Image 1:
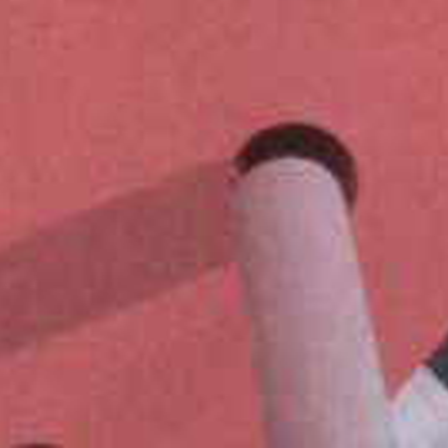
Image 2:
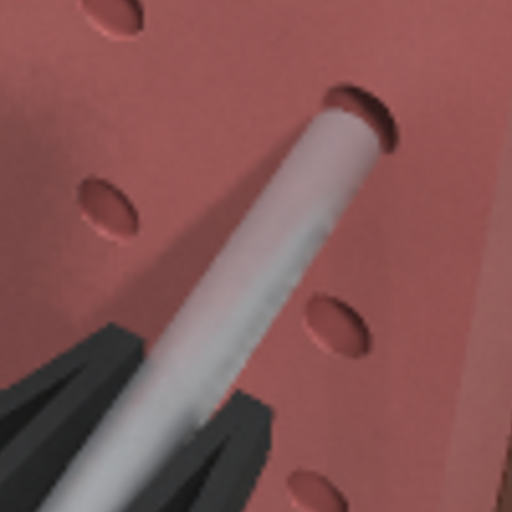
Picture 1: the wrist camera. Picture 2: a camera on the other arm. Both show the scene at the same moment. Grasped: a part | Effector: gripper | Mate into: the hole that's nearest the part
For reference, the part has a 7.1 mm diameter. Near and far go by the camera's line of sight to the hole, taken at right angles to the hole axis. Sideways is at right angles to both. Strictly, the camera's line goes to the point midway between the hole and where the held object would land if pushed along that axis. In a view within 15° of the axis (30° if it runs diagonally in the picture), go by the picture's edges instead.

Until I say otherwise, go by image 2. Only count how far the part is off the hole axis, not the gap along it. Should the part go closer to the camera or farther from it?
Closer
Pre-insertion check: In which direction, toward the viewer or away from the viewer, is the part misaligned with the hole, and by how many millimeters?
Away from the viewer, 0.6 mm
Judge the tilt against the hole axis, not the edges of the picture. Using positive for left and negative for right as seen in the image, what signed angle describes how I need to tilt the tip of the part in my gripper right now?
-6°
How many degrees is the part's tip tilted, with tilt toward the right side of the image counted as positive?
-6°
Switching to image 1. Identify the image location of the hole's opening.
x=293, y=182
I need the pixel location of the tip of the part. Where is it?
x=285, y=200
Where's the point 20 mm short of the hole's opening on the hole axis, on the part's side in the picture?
x=295, y=362
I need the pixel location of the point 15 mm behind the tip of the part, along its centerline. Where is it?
x=312, y=350
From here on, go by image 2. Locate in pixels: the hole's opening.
x=359, y=122
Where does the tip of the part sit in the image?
x=348, y=136
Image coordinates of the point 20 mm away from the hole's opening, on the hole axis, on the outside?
x=238, y=251
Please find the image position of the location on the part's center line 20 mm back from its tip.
x=252, y=278
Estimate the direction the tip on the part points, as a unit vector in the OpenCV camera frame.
[0.43, -0.60, 0.67]
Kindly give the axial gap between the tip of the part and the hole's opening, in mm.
1.5
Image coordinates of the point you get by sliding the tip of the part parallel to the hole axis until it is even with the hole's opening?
x=357, y=126
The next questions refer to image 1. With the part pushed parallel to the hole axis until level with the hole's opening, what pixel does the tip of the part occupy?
x=285, y=187
